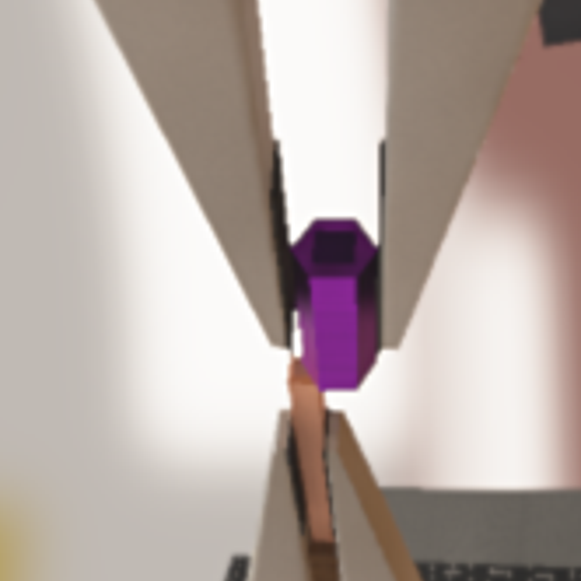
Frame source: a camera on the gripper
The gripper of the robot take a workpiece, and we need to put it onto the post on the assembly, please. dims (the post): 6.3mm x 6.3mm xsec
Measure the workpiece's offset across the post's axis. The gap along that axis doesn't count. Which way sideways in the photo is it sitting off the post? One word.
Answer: right
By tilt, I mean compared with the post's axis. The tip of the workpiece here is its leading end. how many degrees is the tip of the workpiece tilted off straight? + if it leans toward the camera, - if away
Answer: -2.2°
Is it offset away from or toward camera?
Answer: Toward
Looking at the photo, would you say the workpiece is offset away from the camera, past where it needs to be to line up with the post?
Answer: No
